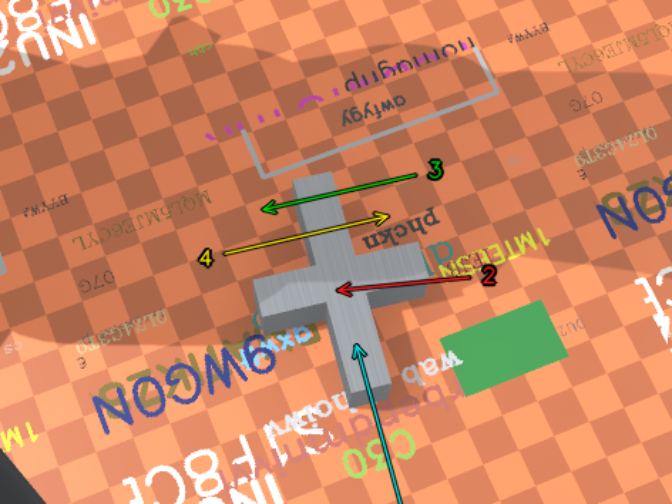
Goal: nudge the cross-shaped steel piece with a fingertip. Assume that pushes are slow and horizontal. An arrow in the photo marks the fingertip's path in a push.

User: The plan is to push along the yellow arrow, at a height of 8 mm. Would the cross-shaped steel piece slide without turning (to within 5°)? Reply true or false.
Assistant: false
